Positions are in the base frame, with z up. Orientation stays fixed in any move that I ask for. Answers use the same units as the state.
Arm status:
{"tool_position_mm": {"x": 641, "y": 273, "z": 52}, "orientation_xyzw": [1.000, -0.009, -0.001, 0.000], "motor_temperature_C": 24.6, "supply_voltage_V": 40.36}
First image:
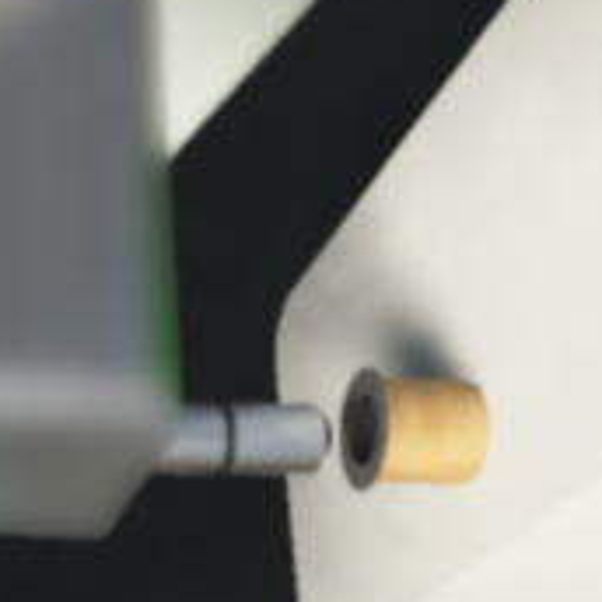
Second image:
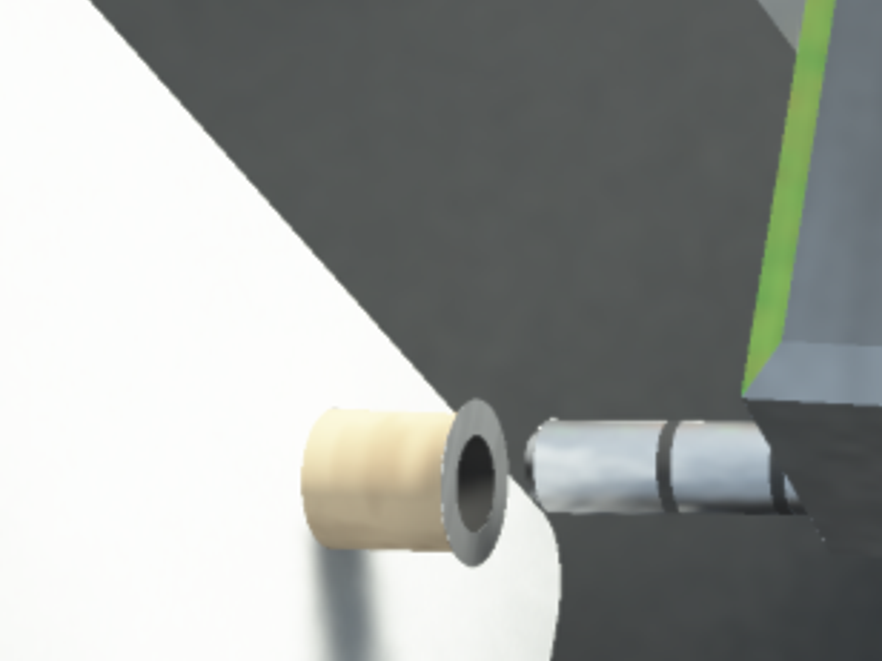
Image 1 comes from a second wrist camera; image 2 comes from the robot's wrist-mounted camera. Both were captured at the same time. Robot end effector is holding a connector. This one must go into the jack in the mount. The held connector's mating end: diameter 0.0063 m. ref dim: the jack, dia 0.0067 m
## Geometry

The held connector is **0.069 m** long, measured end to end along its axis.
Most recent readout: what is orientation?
[1.000, -0.009, -0.001, 0.000]
